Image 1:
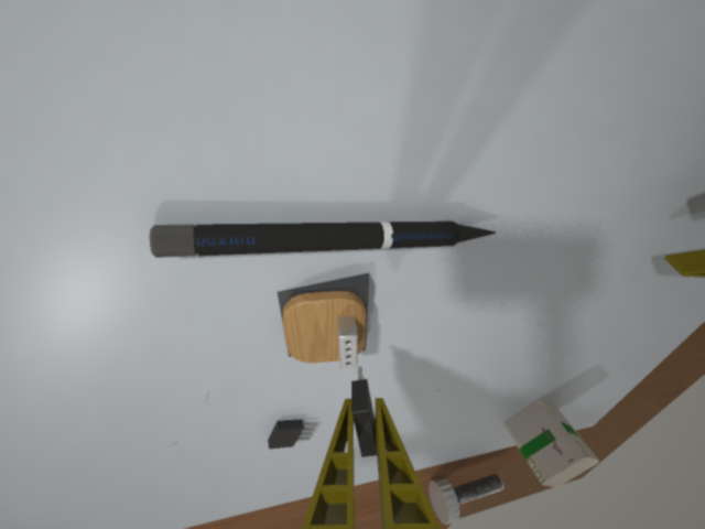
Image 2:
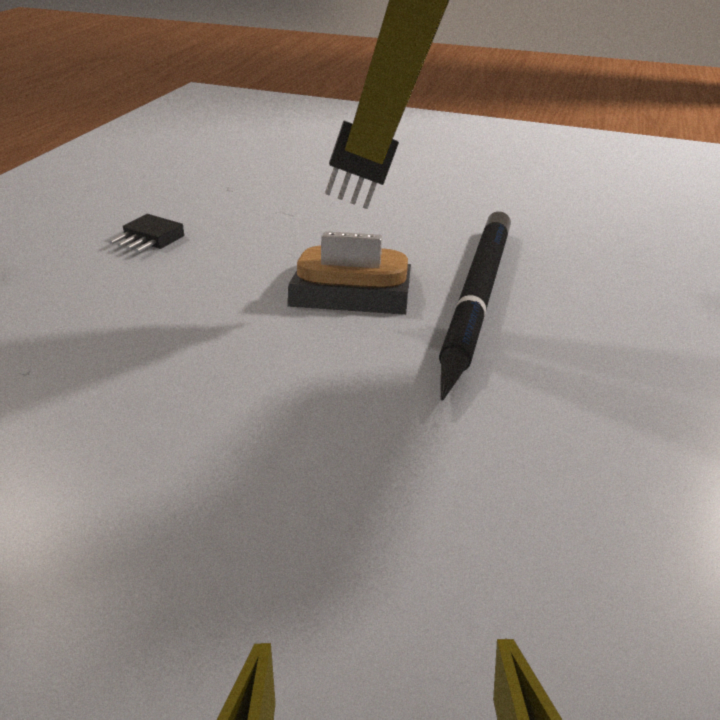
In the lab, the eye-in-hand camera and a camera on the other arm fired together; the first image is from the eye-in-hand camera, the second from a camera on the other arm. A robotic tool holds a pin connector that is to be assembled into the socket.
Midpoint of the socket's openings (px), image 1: [348, 353]
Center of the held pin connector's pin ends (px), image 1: [362, 382]
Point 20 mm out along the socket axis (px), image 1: [353, 394]
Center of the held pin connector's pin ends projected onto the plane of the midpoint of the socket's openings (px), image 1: [359, 355]
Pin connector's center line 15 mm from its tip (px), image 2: [359, 162]
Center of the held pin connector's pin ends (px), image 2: [346, 201]
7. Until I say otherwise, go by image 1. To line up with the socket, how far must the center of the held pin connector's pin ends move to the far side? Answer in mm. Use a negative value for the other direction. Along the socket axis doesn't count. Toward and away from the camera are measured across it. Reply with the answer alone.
-2.6
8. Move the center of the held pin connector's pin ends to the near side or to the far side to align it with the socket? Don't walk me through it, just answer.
Near side
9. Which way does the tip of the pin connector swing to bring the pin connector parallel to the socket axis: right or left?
Left
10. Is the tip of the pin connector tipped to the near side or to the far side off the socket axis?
Far side
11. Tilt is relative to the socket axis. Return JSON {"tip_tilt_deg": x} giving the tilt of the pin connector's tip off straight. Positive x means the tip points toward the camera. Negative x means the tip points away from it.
{"tip_tilt_deg": -18}
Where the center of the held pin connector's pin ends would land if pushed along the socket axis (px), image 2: [345, 237]
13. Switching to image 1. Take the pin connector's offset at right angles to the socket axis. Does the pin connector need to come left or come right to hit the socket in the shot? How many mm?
Left, 4.6 mm
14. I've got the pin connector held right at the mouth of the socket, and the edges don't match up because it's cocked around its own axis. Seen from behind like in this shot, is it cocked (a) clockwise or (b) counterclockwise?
b
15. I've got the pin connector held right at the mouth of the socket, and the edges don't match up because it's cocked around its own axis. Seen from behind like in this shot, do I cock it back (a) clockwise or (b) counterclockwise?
a
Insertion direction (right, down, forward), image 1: [-0.10, -0.63, 0.77]
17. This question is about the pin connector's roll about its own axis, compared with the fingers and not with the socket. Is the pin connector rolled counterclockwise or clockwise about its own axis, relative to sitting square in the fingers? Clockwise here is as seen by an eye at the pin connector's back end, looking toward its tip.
Counterclockwise
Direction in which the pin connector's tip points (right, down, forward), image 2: [-0.34, 0.89, 0.31]
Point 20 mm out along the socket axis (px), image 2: [353, 183]
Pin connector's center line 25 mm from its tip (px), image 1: [365, 430]
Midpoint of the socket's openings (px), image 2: [352, 235]
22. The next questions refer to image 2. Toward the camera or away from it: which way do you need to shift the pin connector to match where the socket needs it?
Away
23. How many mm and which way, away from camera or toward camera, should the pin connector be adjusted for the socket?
4.5 mm away from the camera.
